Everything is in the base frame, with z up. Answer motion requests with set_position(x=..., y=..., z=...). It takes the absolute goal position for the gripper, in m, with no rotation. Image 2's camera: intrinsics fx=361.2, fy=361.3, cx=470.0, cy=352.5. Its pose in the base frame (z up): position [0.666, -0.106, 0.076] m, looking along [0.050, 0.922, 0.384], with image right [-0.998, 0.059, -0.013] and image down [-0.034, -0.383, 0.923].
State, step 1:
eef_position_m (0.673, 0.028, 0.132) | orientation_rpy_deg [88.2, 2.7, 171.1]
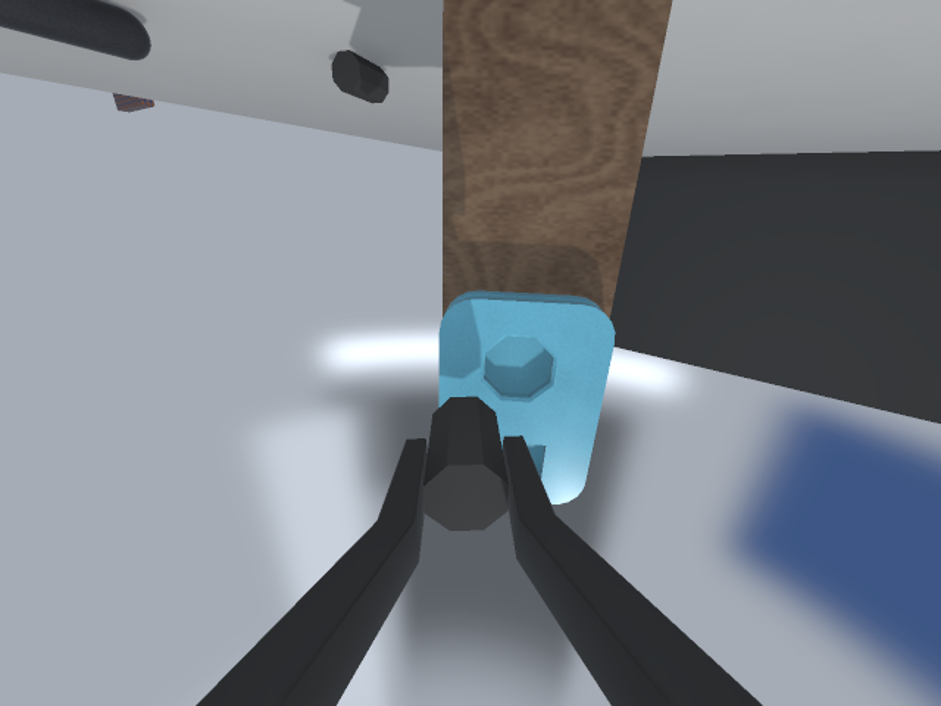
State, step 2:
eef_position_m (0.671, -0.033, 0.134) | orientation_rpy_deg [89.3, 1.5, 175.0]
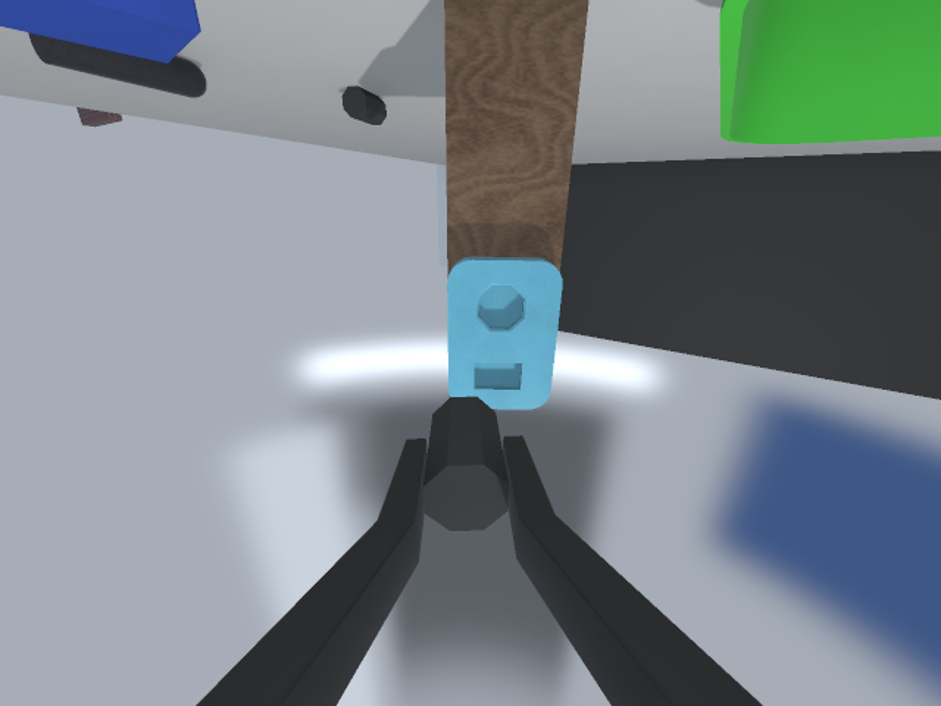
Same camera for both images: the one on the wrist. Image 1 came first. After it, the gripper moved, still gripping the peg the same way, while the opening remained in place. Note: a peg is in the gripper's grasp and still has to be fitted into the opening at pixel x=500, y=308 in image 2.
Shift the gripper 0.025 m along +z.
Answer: set_position(x=0.671, y=-0.033, z=0.159)
